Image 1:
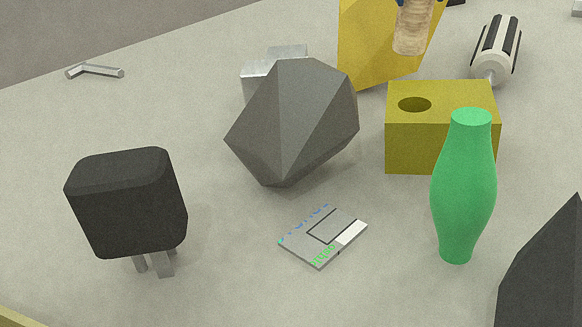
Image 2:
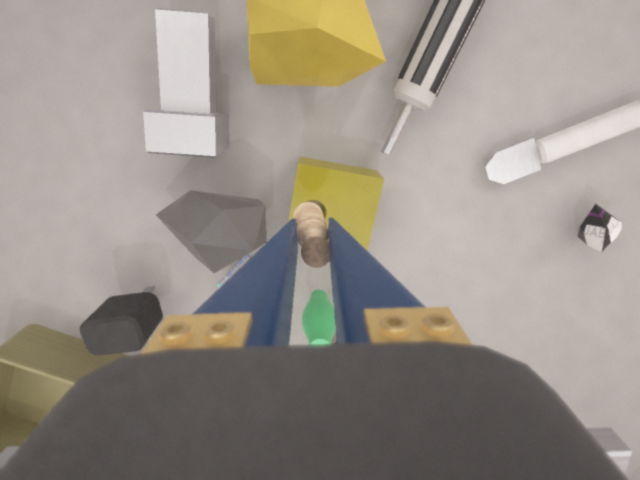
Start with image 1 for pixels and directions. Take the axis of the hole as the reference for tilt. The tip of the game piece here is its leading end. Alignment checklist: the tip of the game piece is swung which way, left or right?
left
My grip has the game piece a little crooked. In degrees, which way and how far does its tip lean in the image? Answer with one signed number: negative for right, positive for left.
7.2°
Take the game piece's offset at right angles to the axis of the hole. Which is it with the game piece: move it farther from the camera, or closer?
Move it closer to the camera, 5 mm.
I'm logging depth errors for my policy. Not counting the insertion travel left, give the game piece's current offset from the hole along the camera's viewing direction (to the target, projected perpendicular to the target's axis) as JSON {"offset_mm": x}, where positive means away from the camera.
{"offset_mm": 5}
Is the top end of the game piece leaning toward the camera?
Yes
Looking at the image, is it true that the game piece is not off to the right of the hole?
Yes
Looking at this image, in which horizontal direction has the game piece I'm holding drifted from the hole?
To the left.
